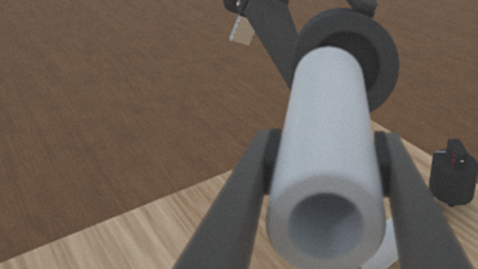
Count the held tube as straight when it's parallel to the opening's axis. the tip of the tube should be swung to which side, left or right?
left
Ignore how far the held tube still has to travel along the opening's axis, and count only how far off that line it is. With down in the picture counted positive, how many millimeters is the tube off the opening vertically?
1 mm
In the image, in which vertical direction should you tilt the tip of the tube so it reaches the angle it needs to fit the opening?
Down
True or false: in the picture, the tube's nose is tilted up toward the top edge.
True
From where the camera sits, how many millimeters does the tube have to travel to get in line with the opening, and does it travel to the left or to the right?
7 mm, to the right
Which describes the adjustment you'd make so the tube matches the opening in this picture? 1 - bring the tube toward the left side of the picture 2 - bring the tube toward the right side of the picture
2
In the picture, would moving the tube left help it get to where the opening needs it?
No
